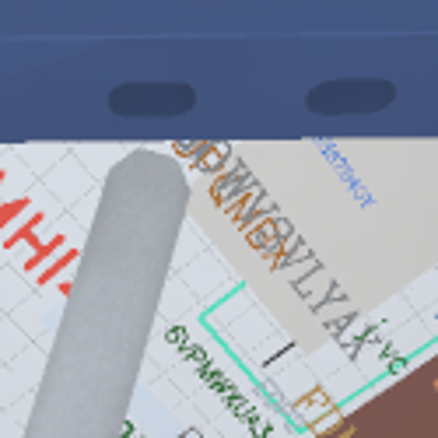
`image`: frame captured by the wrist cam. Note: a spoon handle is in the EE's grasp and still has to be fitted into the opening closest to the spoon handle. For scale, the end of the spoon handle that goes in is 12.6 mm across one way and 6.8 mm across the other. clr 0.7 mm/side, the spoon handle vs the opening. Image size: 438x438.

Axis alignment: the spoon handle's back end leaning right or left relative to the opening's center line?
Left
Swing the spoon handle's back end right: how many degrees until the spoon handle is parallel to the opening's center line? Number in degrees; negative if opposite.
17
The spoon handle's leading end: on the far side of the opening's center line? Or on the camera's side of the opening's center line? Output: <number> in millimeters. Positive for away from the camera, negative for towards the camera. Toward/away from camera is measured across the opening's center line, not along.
-2.7
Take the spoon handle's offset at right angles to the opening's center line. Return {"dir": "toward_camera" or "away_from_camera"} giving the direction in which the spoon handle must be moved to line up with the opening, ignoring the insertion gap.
{"dir": "away_from_camera"}
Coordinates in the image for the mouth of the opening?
(151, 100)
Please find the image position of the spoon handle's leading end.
(156, 160)
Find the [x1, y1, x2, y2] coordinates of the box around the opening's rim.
[107, 81, 196, 117]
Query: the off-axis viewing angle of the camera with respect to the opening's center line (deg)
52 deg
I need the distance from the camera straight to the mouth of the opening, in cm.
14.7 cm
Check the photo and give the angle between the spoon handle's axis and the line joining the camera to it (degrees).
56 deg
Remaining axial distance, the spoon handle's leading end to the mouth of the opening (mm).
12.9 mm
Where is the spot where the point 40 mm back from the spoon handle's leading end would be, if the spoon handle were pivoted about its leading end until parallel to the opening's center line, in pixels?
(166, 415)
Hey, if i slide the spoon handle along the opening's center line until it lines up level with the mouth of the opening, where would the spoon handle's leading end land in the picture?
(153, 88)
